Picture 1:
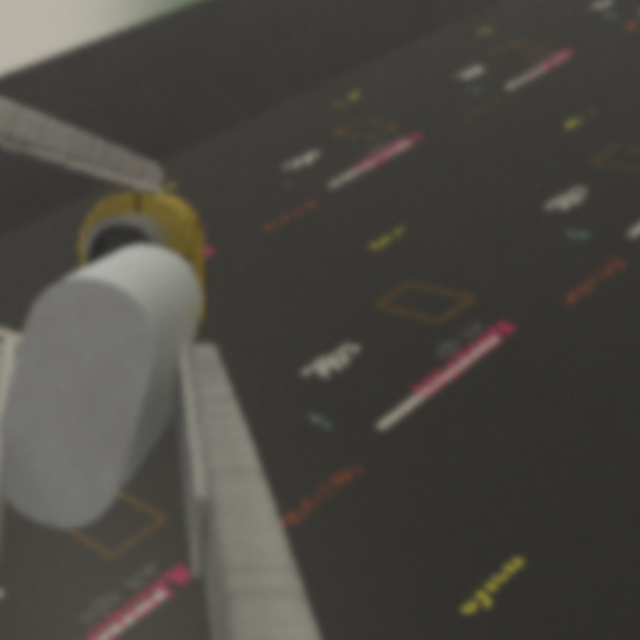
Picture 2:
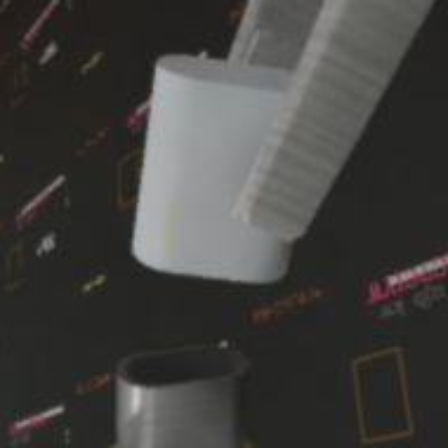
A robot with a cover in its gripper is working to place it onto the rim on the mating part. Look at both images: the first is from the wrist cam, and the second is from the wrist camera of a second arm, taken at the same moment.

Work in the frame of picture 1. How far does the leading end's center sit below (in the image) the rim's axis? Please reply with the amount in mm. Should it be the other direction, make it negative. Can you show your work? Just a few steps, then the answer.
Leading end at [135, 344], rim at [122, 295]
Gap along the axis ≈ 19.0 mm
Pushed straight on, it lands at [147, 329]
Its miss has a component of 33.7 px toward the bottom of the picture
Scale that way ≈ 6.65 px/mm
Offset = 33.7 / 6.65 = 5.1 mm
Answer: 5.1
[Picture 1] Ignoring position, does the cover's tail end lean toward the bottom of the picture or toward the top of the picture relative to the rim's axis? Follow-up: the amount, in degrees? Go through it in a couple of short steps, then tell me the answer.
Leading end at [135, 344]
30 mm back along its center line: [78, 396]
If it were straight, that would be at [109, 376]
The difference has a component of 20.9 px toward the bottom of the picture
At about 9.31 px/mm, that's 20.9 / 9.31 = 2.2 mm
Its tail end leans asin(2.2 / 30) = 4° that way, so its leading end points toward the top of the picture
Answer: 4° down
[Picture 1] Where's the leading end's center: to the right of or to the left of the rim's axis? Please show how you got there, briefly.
Leading end at [135, 344], rim at [122, 295]
Gap along the axis ≈ 19.0 mm
Pushed straight on, it lands at [147, 329]
Its miss has a component of 24.7 px to the right
Scale that way ≈ 6.45 px/mm
Offset = 24.7 / 6.45 = 3.8 mm
Answer: right
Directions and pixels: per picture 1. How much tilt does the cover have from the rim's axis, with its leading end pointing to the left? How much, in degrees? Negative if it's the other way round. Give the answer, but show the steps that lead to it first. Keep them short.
Leading end at [135, 344]
30 mm back along its center line: [78, 396]
If it were straight, that would be at [109, 376]
The difference has a component of 31.4 px to the left
At about 8.91 px/mm, that's 31.4 / 8.91 = 3.5 mm
Its tail end leans asin(3.5 / 30) = 7° that way, so its leading end points to the right
Answer: -7
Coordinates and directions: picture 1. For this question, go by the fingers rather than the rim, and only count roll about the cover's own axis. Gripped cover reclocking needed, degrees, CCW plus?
+15°
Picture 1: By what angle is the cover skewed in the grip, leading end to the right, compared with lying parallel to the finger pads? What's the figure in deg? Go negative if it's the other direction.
14
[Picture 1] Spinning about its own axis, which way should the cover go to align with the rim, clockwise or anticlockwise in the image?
It should go anticlockwise.
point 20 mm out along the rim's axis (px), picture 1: [107, 306]
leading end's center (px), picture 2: [209, 257]
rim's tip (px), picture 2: [184, 365]
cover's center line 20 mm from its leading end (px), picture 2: [229, 150]
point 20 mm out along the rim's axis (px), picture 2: [189, 263]
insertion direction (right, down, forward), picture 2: [-0.04, 0.91, 0.42]
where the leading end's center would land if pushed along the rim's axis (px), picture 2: [203, 351]
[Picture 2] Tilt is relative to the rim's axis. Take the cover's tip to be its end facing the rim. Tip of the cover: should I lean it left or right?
Right.
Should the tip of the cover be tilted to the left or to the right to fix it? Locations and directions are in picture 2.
The tip should be tilted to the right.
